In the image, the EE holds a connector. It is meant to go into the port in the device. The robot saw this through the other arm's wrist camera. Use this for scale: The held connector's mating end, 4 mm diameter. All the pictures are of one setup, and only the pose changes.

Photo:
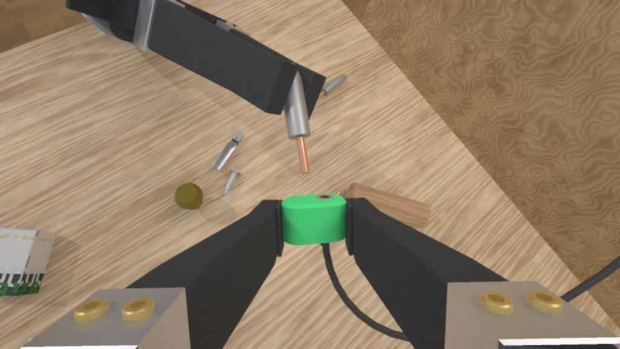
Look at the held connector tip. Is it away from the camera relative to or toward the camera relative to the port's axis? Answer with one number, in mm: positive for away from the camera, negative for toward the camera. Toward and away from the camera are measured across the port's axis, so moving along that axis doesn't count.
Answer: -2.9

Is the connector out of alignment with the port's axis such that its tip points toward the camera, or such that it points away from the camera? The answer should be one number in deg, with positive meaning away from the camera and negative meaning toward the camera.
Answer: -16
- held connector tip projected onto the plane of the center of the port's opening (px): [306, 198]

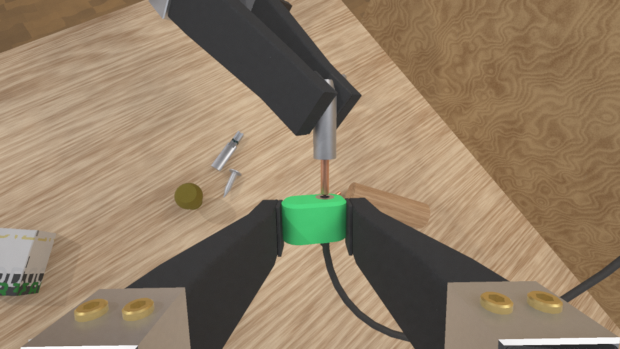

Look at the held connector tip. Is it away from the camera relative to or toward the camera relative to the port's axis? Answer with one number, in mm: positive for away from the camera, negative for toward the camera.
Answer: 0.0

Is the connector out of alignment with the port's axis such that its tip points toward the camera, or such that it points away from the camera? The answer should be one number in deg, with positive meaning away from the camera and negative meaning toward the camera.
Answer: 0
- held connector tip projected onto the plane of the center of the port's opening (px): [324, 196]

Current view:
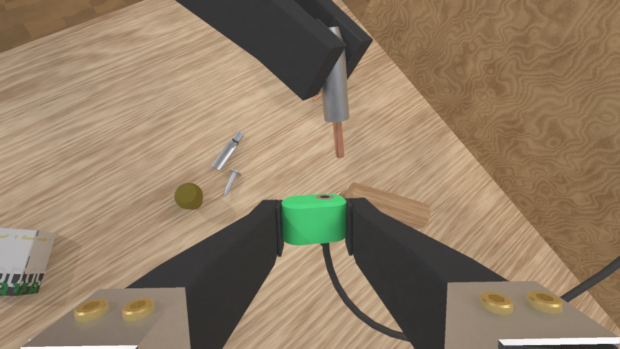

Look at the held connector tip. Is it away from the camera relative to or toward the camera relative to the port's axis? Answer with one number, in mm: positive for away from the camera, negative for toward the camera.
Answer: -5.0

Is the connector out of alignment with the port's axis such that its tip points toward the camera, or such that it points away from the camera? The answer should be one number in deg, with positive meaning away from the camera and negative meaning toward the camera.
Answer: 14
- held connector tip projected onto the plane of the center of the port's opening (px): [339, 199]

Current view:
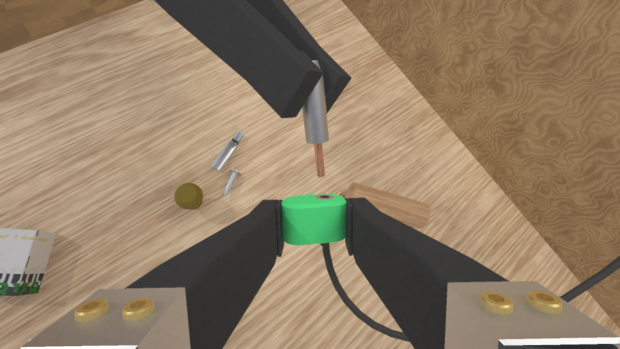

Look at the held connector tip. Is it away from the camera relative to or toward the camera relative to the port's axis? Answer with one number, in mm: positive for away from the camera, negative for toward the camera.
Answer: 3.2

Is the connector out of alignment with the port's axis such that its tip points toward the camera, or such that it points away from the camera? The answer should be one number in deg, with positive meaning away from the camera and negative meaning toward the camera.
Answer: 8
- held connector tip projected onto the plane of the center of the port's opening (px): [321, 195]

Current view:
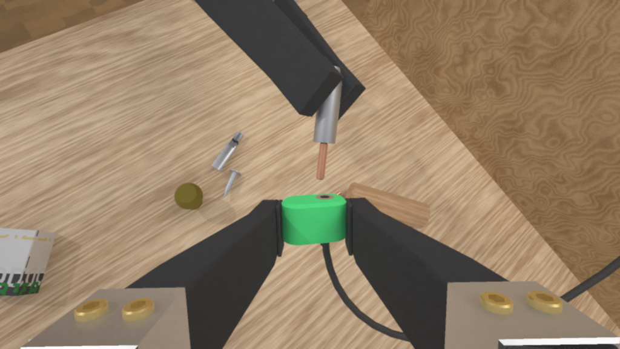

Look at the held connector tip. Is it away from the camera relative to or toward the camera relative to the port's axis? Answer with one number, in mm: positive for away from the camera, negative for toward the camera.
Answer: 2.0

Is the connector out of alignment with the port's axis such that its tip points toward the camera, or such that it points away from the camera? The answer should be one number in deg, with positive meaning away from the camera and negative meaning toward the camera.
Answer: -7
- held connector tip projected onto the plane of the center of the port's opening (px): [320, 195]

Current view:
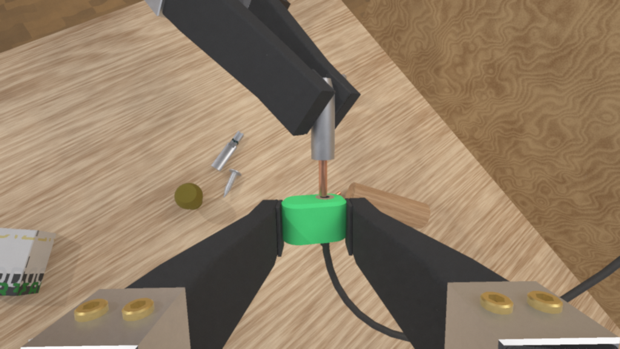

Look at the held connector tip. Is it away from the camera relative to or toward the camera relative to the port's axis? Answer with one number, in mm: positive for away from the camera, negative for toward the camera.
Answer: -3.4

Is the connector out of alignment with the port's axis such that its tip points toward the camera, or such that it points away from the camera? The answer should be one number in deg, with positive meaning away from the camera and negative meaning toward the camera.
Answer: 0
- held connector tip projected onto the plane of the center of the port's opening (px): [323, 198]

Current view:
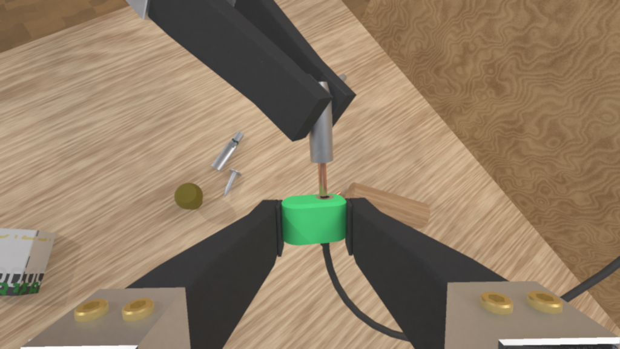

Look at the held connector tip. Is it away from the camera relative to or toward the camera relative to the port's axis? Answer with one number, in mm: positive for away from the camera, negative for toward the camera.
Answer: 0.8

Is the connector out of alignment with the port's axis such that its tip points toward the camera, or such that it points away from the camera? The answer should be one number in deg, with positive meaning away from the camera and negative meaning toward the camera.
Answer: 5
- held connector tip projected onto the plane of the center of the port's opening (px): [323, 196]

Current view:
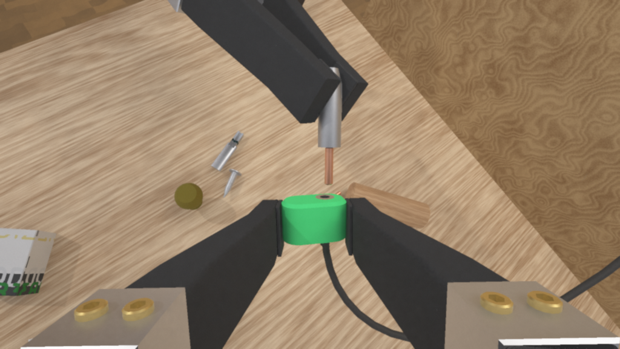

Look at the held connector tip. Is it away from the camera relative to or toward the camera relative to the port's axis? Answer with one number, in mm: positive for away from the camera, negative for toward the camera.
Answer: -0.9

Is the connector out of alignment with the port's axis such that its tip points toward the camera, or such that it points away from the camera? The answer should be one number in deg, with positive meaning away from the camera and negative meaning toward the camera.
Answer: -4
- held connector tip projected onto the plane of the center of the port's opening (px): [328, 197]
